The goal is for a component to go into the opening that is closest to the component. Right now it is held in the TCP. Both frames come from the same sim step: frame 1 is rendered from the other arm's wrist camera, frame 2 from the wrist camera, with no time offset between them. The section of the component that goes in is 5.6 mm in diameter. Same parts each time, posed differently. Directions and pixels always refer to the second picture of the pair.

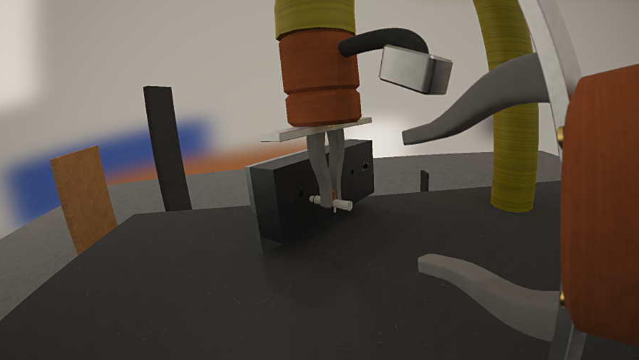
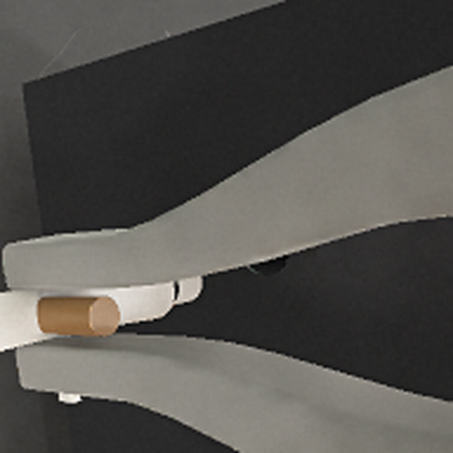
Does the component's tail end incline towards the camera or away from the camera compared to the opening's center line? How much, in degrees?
0.0 deg
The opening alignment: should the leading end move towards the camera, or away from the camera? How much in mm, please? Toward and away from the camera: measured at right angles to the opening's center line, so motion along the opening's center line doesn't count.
4.1 mm towards
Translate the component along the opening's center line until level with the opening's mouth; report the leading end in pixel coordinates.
(239, 268)
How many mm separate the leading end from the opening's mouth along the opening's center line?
10.4 mm

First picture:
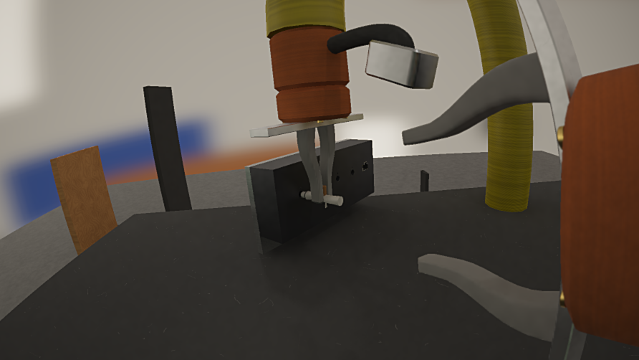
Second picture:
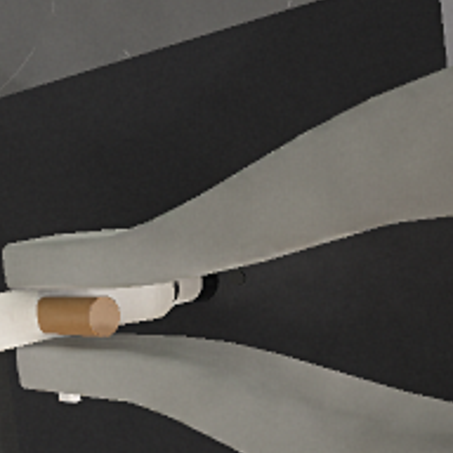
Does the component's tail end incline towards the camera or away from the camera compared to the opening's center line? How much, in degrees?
0.0 deg
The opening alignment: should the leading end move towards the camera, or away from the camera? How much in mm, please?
0.0 mm
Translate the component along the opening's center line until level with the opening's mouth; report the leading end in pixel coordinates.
(196, 278)
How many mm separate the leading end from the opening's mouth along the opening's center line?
2.2 mm

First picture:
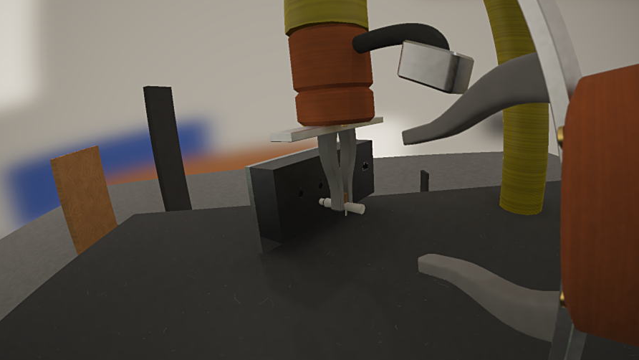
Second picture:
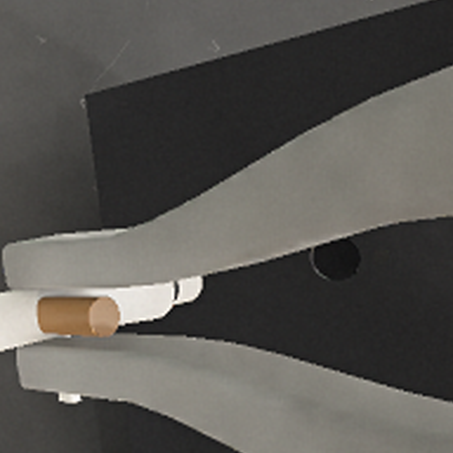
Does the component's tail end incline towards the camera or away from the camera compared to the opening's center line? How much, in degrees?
0.0 deg
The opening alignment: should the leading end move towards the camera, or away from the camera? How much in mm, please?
3.0 mm towards
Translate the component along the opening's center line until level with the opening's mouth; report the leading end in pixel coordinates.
(311, 252)
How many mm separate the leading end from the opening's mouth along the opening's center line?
24.6 mm

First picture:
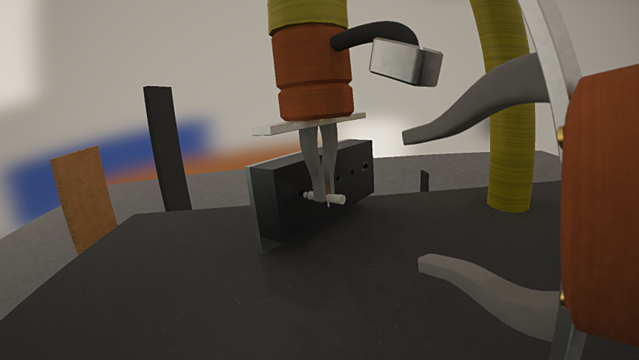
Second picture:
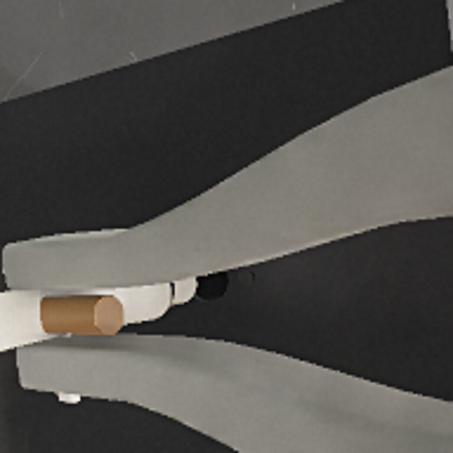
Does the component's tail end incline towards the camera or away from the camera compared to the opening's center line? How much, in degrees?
2.6 deg towards
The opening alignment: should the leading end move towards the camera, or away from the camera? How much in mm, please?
0.2 mm away
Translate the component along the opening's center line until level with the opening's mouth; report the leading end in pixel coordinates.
(206, 276)
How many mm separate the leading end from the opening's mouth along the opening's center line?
5.2 mm

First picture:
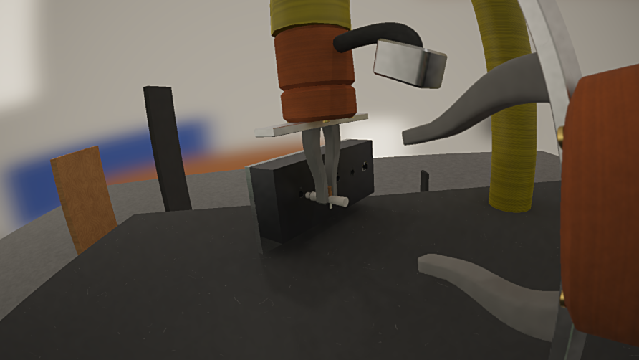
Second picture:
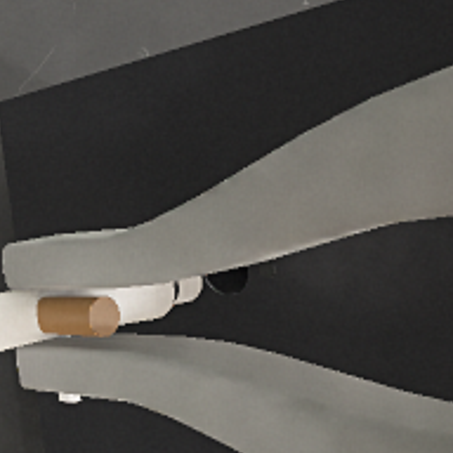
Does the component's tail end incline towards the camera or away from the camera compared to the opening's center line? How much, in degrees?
0.0 deg
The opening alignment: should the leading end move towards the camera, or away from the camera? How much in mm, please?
0.0 mm
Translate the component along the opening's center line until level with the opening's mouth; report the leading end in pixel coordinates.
(225, 271)
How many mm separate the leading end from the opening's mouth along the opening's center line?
7.7 mm

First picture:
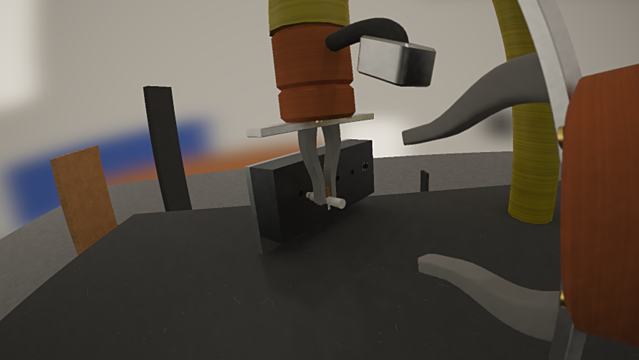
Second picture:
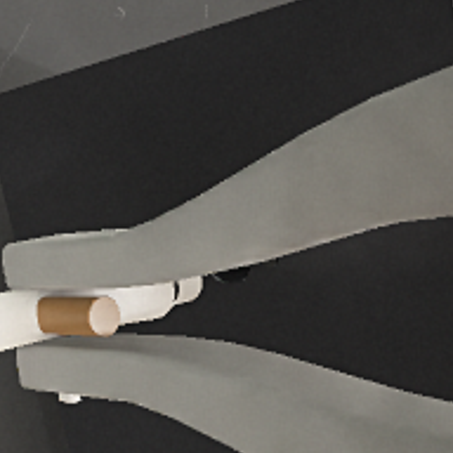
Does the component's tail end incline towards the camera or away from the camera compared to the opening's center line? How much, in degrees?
2.7 deg towards
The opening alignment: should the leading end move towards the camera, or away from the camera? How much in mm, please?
0.3 mm away
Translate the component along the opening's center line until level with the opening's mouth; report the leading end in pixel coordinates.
(229, 262)
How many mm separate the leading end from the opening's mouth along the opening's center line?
8.7 mm
